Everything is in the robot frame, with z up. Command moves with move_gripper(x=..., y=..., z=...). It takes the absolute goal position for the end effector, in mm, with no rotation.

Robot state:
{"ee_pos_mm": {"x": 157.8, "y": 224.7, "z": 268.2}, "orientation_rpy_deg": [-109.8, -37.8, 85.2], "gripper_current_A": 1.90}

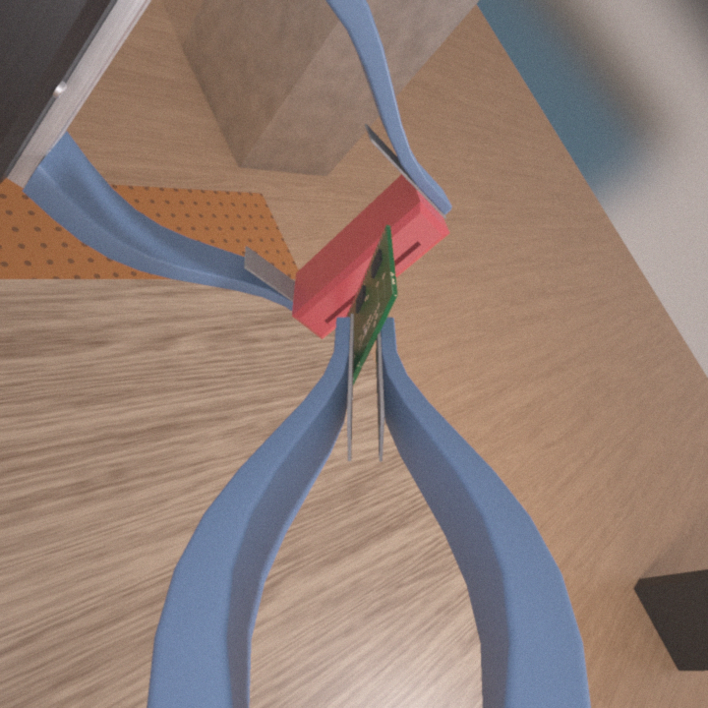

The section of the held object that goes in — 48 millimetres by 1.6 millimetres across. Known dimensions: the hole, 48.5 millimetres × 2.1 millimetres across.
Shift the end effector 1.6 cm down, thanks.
move_gripper(x=157.8, y=224.7, z=252.2)
